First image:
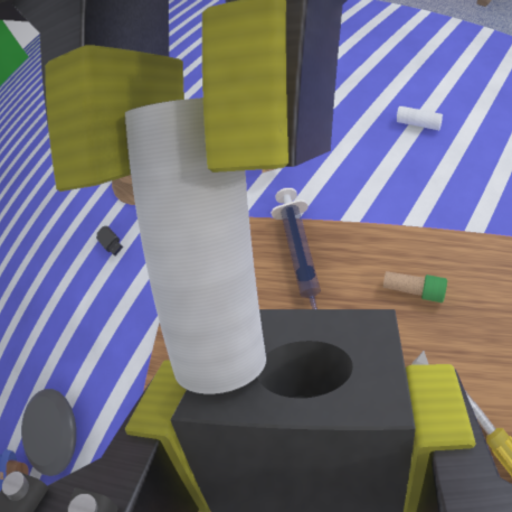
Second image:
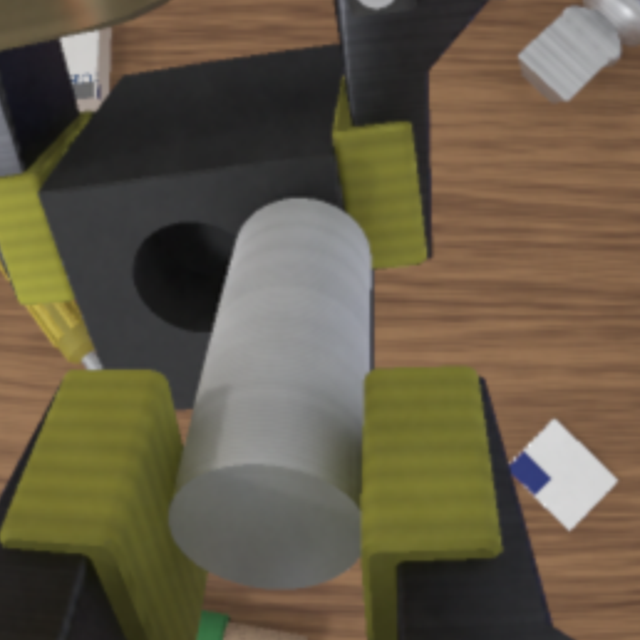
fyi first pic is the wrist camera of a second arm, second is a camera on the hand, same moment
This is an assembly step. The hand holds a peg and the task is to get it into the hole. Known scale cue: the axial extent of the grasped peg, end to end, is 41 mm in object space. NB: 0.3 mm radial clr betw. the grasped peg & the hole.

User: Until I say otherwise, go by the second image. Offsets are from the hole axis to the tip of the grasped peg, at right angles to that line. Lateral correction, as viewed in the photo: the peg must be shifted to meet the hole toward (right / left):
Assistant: Left
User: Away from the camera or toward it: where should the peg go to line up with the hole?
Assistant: Away from it
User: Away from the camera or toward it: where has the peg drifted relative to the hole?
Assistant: Toward it
